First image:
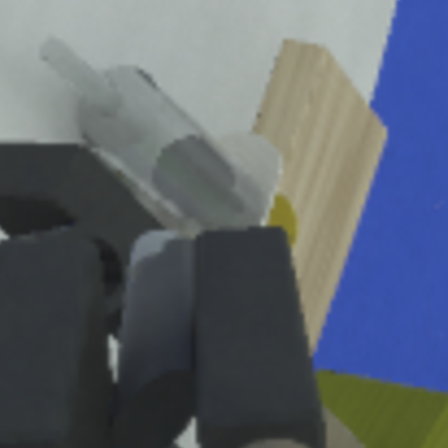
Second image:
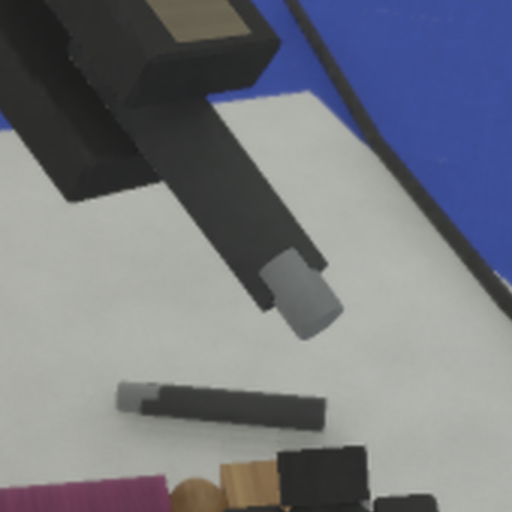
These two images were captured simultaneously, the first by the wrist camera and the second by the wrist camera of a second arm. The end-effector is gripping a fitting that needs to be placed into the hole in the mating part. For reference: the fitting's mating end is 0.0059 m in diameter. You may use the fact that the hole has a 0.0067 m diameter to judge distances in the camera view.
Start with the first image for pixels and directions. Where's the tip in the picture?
[161, 259]
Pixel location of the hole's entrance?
[91, 270]
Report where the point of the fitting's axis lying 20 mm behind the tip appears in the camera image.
[158, 329]
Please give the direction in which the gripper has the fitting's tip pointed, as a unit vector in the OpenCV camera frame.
[-0.03, -0.31, 0.95]
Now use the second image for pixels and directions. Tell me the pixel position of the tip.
[322, 324]
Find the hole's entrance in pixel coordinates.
[321, 448]
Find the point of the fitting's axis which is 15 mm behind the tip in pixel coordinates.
[238, 210]
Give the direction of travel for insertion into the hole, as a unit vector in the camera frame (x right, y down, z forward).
[0.07, 1.00, 0.06]
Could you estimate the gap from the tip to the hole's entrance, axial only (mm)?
12.9
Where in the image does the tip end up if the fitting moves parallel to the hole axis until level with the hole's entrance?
[332, 447]
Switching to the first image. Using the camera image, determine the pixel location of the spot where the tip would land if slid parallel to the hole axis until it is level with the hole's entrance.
[106, 267]
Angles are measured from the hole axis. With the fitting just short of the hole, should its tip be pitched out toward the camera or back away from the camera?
Out toward the camera
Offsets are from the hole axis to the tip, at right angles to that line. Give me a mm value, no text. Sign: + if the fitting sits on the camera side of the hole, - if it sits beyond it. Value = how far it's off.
-1.6
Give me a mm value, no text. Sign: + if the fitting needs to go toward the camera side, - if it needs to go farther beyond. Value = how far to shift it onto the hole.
1.6
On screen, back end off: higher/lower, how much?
Lower, 16°
